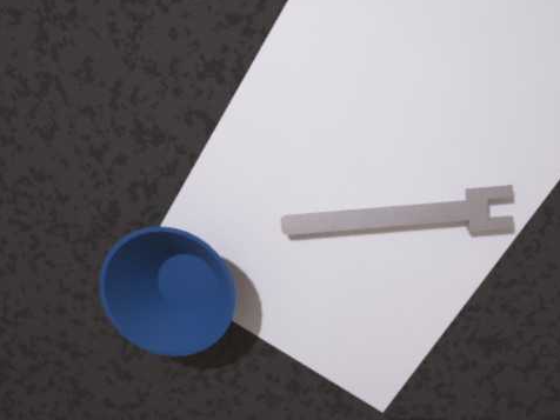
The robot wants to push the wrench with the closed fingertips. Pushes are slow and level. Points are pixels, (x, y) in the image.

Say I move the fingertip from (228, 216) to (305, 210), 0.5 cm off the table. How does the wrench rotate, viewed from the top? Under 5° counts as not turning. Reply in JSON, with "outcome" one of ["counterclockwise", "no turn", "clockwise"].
{"outcome": "no turn"}
